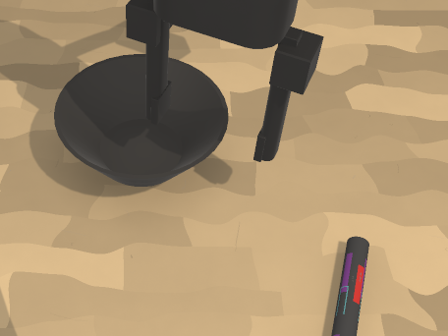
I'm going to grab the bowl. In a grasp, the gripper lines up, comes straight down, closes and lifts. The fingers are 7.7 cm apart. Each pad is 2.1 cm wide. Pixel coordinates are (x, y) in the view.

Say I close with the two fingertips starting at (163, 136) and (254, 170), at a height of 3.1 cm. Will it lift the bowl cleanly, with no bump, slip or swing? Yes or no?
No
